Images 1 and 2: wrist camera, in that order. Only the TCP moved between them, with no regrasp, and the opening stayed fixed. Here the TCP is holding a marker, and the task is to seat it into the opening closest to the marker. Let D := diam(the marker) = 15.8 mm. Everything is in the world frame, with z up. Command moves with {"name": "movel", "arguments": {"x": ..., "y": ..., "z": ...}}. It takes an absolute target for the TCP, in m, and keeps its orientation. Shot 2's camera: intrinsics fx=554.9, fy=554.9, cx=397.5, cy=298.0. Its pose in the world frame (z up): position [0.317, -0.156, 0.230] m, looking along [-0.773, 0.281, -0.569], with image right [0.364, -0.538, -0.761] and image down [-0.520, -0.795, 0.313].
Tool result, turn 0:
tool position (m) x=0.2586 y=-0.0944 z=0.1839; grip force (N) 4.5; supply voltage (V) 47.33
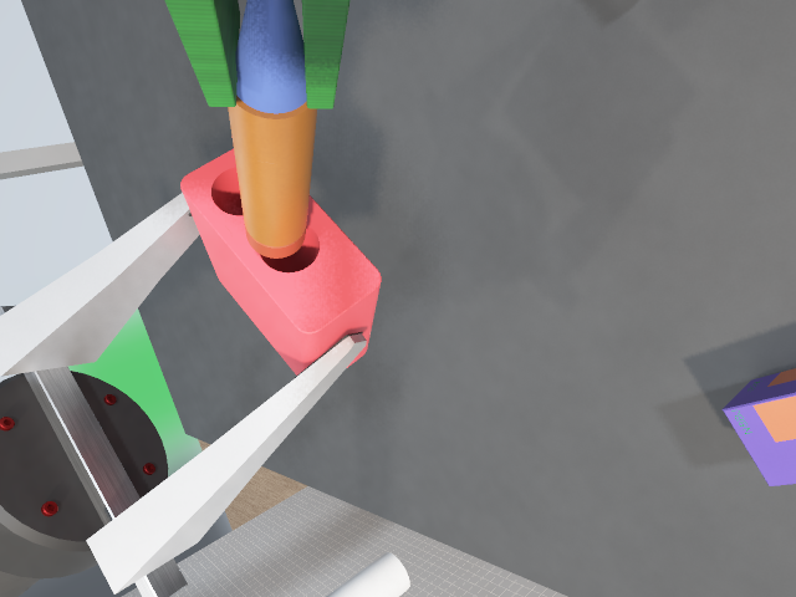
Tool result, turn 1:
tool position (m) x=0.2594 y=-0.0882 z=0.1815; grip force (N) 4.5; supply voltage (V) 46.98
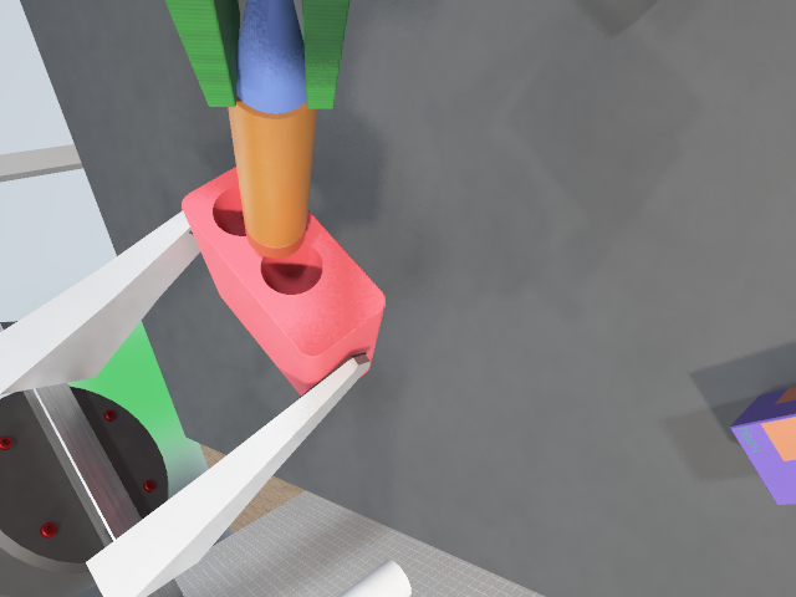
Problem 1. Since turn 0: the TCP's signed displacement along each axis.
x=0.0008 y=0.0062 z=-0.0024
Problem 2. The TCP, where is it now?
x=0.2594 y=-0.0882 z=0.1815
